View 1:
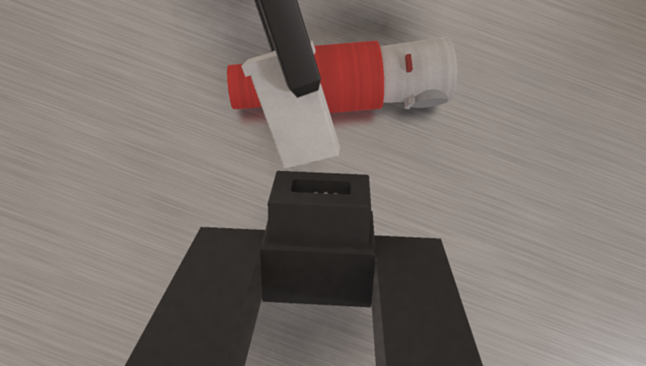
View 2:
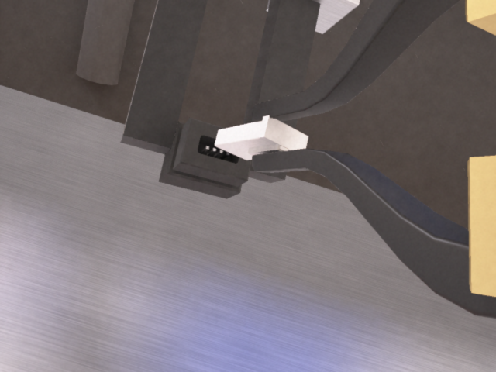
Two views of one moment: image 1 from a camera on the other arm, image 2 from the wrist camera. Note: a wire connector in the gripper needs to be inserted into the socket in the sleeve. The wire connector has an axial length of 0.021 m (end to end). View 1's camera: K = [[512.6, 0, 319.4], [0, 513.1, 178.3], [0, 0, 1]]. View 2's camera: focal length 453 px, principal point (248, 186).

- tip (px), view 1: (312, 158)
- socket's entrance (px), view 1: (321, 186)
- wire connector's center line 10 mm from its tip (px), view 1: (296, 110)
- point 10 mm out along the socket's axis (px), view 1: (322, 140)
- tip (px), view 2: (232, 145)
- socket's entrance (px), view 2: (219, 149)
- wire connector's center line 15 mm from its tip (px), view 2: (269, 139)
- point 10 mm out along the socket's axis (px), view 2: (230, 140)
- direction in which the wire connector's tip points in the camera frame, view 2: [-0.61, 0.02, 0.79]
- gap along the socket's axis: 6.1 mm
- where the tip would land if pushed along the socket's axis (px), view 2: (225, 150)
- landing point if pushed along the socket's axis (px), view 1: (312, 186)
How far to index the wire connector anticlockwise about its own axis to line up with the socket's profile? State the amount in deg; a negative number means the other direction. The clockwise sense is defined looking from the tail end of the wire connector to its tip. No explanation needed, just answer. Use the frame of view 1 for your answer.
+2
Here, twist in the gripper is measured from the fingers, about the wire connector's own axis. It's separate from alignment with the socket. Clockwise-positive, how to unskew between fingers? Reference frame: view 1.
-17°
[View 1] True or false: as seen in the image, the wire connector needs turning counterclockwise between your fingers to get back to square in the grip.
True
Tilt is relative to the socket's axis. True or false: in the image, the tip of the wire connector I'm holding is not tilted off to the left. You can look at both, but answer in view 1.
True
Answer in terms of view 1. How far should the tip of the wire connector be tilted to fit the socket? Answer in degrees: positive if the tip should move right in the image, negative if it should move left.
-18°
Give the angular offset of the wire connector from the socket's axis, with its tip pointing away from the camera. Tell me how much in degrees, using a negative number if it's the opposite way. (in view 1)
-4
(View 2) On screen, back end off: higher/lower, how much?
Lower, 7°
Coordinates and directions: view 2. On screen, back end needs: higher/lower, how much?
Higher, 7°
